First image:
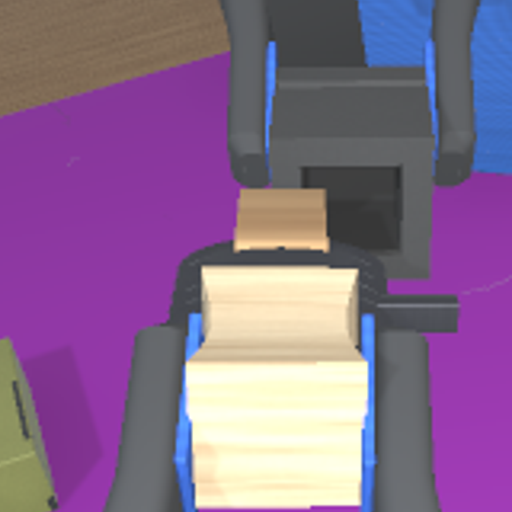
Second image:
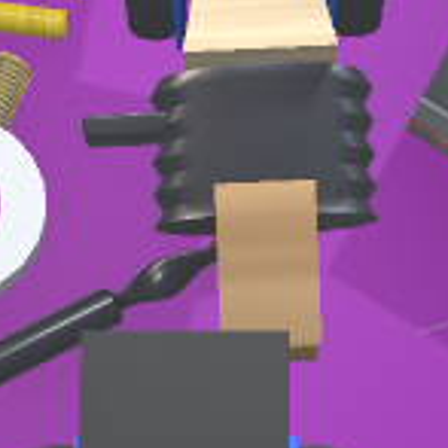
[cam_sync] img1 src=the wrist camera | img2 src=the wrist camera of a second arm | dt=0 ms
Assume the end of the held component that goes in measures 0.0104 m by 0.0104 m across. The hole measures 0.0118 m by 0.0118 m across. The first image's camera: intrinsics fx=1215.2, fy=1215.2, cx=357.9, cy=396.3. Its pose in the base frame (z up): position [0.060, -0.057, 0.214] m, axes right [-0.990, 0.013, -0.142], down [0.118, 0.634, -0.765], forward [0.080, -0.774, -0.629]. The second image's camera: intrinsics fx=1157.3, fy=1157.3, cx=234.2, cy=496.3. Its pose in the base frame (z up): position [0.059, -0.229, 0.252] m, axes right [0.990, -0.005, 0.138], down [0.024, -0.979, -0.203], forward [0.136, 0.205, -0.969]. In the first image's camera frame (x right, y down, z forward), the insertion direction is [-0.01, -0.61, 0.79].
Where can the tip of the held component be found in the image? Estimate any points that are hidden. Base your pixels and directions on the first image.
x=282, y=226

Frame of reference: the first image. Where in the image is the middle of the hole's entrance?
x=352, y=211

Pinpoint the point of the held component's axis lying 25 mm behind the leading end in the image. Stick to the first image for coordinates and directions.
x=280, y=313

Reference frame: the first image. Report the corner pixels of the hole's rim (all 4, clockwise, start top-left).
x=303, y=169, x=399, y=168, x=398, y=252, x=306, y=252

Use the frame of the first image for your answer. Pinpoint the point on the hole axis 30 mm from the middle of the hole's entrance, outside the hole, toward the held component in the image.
x=353, y=349

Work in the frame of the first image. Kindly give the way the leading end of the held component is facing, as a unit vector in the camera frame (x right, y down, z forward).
[-0.05, -0.50, 0.87]

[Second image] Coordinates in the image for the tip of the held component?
x=271, y=355

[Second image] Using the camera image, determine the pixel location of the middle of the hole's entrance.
x=188, y=360

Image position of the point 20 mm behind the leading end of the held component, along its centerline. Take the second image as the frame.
x=263, y=171

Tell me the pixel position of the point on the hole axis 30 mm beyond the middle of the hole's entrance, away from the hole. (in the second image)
x=190, y=97

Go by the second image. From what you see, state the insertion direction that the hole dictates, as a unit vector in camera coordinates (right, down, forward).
[0.00, 0.98, -0.17]

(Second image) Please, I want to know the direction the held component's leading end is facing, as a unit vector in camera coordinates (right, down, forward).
[0.04, 1.00, -0.04]

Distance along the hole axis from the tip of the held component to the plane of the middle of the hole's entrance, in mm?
1.0 mm

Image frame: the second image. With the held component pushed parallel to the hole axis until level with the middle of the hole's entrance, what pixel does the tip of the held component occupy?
x=271, y=364

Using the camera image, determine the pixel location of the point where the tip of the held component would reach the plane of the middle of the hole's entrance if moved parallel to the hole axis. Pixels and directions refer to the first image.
x=283, y=222

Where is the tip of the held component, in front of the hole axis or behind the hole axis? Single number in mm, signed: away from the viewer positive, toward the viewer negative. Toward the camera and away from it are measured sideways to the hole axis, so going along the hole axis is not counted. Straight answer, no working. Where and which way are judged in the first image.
2.0

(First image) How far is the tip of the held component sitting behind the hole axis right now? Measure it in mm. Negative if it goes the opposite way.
2.0

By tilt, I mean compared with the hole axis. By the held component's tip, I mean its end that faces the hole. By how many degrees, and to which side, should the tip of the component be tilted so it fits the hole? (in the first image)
1.7° to the right

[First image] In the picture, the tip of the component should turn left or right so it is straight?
right

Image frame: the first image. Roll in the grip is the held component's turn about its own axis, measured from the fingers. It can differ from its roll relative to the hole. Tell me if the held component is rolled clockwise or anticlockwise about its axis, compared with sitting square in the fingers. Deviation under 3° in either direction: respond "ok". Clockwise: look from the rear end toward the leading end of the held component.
ok

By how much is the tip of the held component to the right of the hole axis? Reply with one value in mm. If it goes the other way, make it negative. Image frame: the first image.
-8.6

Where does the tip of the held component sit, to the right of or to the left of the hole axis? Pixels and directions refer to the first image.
Left

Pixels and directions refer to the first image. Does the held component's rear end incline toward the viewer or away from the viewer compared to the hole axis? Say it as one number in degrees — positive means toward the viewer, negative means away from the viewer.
7.7
